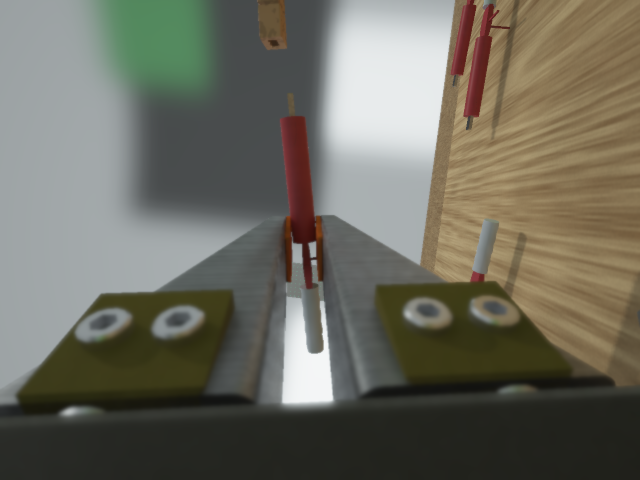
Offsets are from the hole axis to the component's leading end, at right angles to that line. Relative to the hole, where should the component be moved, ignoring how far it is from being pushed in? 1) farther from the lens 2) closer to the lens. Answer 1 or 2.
2

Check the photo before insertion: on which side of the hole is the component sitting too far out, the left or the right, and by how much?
The right, 3.5 mm

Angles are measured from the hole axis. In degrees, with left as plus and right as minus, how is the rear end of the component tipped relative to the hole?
-2.8°
